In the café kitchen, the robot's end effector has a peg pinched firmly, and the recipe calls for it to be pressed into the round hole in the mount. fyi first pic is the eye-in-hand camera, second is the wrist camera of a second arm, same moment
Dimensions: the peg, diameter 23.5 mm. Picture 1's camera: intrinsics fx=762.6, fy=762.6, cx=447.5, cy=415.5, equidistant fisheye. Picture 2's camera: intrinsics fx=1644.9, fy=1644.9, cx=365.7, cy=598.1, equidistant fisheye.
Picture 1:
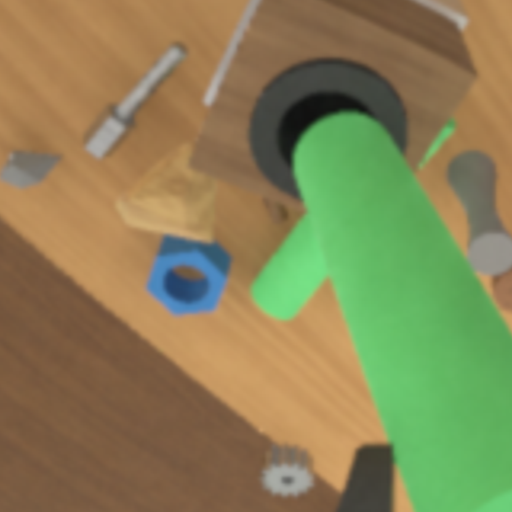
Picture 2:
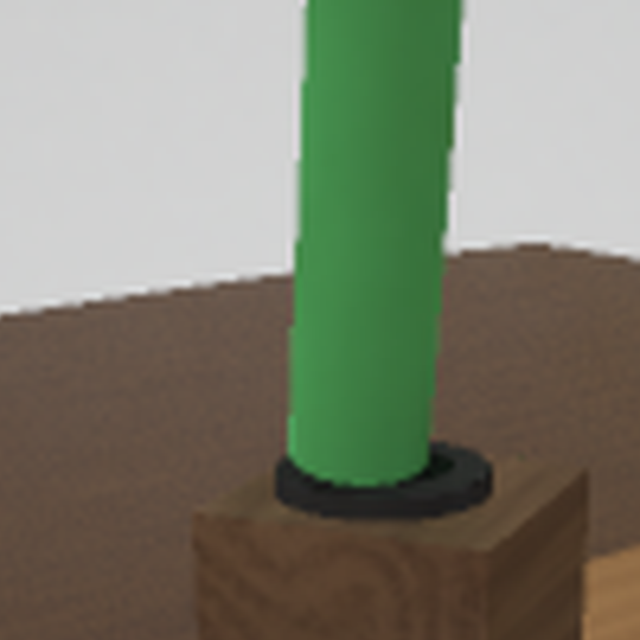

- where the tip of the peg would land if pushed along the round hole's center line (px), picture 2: (358, 471)
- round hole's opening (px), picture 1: (328, 137)
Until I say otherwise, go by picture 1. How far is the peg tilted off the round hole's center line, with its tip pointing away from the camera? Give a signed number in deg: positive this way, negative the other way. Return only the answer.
+4
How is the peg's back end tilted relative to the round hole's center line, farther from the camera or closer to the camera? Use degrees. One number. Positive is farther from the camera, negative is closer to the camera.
-4
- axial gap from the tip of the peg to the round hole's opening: 3.3 mm
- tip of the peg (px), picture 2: (358, 452)
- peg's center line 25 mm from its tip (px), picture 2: (366, 313)
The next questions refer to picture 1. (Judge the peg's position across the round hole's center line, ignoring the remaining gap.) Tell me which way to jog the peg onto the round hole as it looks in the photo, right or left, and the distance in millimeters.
Left, 4.0 millimeters
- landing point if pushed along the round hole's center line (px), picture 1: (344, 154)
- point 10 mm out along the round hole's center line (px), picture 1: (326, 157)
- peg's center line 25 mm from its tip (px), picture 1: (367, 209)
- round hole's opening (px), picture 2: (383, 464)
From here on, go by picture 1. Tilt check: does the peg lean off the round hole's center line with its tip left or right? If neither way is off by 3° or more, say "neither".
left
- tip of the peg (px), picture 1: (344, 160)
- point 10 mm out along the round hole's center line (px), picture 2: (383, 407)
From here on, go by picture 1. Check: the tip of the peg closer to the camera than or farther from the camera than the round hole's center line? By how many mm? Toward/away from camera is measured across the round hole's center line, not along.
4.1 mm farther
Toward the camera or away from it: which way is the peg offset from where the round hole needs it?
Away
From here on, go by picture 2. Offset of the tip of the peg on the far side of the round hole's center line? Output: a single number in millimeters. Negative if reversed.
-3.9
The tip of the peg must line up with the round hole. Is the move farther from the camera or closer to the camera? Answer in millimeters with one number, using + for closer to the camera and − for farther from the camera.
-3.9
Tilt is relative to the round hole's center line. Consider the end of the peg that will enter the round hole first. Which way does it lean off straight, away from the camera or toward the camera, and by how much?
Away from the camera, 12°
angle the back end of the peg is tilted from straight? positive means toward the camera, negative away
+12°
